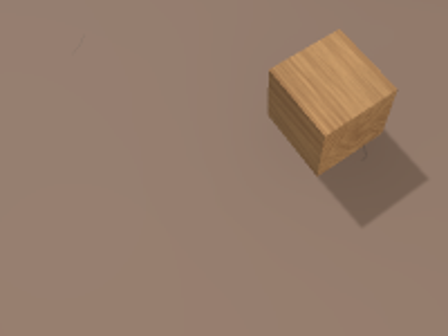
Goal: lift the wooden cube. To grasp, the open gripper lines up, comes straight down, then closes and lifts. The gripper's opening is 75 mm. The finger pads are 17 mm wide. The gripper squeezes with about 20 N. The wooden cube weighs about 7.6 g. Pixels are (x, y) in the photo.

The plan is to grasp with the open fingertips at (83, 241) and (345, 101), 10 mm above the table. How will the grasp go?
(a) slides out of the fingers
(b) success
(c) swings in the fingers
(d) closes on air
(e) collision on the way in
e
